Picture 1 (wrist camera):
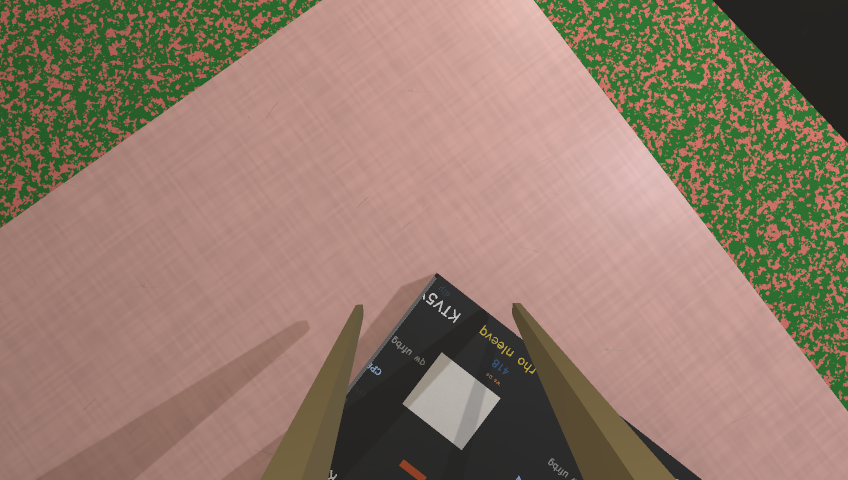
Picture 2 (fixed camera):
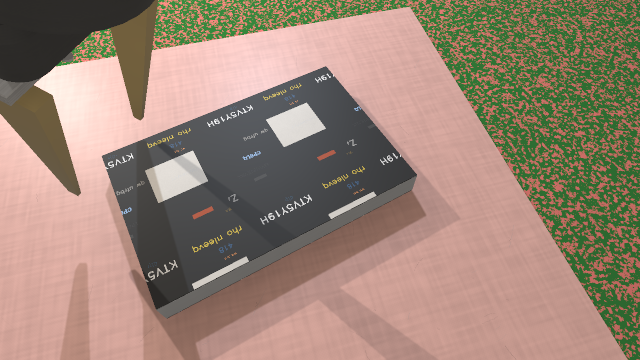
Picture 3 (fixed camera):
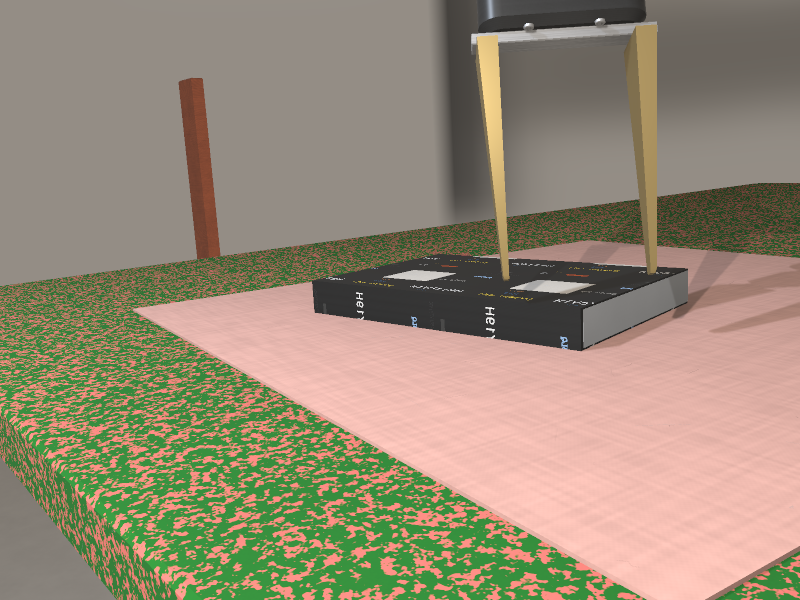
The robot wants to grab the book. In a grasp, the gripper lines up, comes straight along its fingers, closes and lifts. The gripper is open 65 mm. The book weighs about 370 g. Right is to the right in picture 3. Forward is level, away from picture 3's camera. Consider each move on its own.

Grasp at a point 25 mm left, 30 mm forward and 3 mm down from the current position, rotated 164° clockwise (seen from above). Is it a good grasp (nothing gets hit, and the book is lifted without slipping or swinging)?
No.

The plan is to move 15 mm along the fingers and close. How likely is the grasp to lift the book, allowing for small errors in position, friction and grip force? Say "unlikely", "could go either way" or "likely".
unlikely

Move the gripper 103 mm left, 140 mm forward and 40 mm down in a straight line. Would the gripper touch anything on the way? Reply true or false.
true
